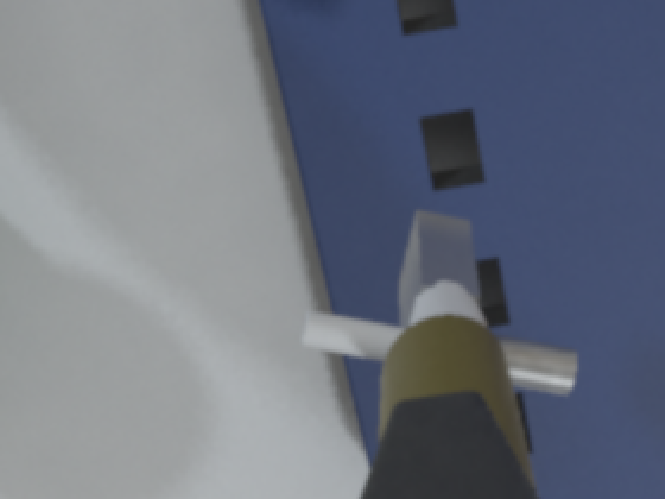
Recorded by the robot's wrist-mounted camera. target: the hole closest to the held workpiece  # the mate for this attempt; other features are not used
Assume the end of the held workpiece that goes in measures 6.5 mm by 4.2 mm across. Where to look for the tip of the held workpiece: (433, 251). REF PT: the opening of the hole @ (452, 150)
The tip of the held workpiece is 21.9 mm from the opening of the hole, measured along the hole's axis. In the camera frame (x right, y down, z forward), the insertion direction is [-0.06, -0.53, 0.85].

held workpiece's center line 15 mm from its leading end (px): (441, 339)
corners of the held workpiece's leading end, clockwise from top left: (416, 208), (469, 218), (450, 293), (398, 283)
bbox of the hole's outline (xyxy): [418, 107, 485, 192]
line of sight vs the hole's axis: 21.6 degrees
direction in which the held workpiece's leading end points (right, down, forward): [-0.06, -0.53, 0.85]
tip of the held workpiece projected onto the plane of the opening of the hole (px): (424, 148)
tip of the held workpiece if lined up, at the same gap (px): (465, 253)
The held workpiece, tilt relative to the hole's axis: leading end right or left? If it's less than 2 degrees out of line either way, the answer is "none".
none
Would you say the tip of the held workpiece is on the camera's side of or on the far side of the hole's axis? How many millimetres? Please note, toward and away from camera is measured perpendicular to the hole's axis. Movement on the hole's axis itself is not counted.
0.5 mm to the camera's side
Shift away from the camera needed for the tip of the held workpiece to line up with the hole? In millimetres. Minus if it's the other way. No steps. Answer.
0.5
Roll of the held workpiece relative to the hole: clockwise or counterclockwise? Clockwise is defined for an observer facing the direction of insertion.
clockwise
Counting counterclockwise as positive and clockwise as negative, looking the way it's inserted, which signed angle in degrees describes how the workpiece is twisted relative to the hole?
-23.1°
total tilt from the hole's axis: 0.0 degrees
